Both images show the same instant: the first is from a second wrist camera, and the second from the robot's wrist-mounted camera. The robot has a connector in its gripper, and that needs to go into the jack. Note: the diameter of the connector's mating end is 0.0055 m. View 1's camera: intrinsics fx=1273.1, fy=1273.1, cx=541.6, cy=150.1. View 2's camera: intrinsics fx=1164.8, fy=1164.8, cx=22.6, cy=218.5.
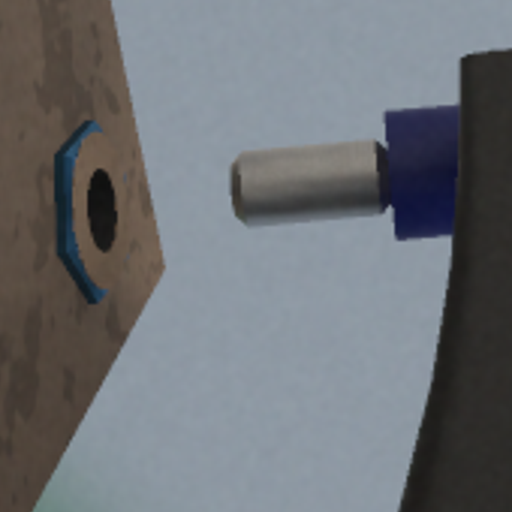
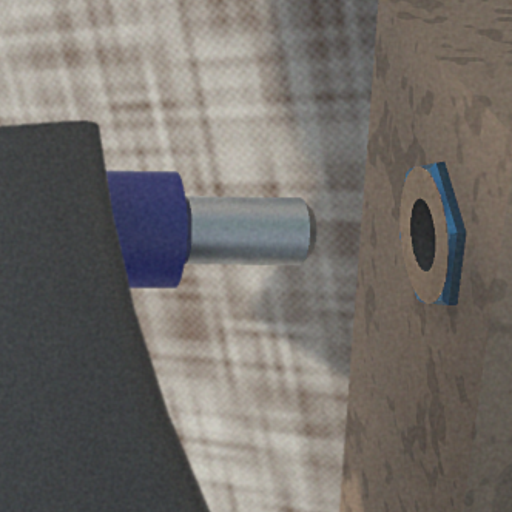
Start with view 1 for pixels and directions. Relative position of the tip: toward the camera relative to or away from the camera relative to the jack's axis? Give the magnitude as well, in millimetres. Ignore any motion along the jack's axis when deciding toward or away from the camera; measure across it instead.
away, 1 mm
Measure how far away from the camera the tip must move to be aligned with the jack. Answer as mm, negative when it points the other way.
-1
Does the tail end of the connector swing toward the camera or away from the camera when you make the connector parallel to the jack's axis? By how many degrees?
toward, 6.6°
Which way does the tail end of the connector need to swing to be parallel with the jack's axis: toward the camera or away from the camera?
toward
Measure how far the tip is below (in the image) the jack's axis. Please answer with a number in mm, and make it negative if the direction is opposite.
-1
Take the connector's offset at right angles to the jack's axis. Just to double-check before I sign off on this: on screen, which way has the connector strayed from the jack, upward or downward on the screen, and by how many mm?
Upward, 1 mm
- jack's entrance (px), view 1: [102, 210]
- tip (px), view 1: [234, 190]
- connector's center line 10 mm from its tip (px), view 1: [375, 177]
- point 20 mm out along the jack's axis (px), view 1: [385, 189]
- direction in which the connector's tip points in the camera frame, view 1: [-0.99, 0.09, -0.11]
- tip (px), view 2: [309, 231]
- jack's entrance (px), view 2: [423, 235]
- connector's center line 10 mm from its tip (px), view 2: [187, 230]
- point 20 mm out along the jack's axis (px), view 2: [176, 253]
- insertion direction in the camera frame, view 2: [1.00, -0.08, -0.01]
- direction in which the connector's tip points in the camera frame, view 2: [1.00, 0.01, 0.07]
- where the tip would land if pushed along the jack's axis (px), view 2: [422, 222]
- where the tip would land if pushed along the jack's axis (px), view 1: [104, 200]
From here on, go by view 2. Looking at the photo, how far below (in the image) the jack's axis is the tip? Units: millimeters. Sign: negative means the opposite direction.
-1
